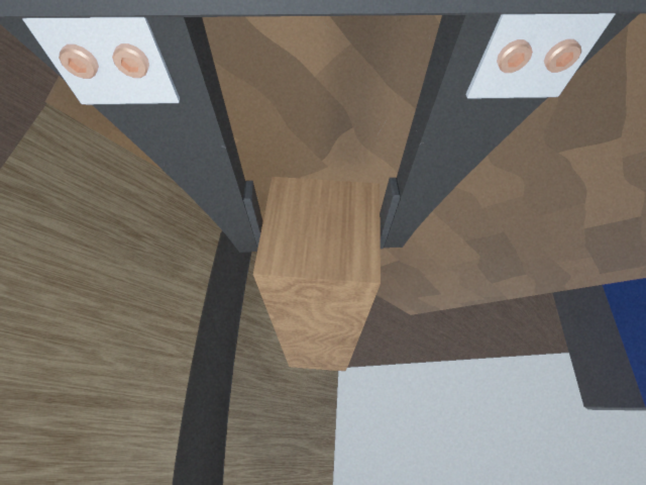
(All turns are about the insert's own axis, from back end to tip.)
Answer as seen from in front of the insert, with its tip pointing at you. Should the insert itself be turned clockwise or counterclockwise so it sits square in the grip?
Clockwise
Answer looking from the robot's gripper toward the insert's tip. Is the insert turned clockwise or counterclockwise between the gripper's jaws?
Clockwise
